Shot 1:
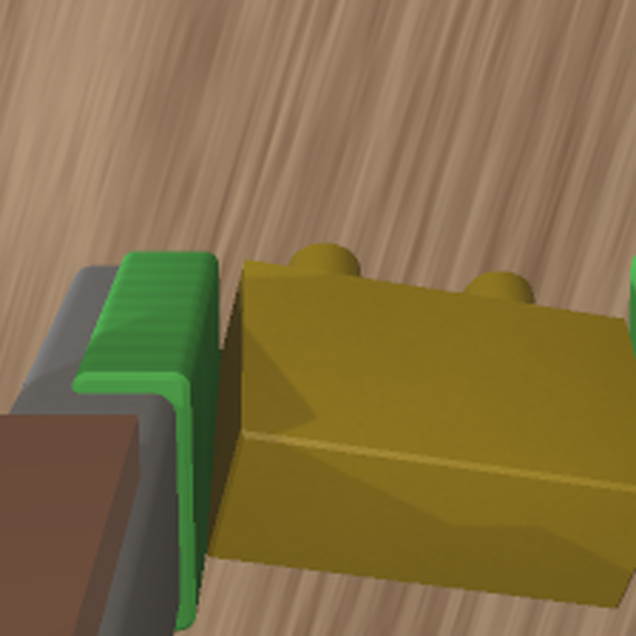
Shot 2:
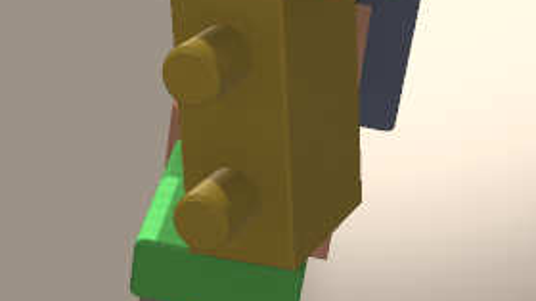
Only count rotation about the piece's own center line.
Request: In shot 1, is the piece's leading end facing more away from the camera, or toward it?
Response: away
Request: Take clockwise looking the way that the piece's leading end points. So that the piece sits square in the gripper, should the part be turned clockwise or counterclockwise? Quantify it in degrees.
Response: counterclockwise, 13 deg
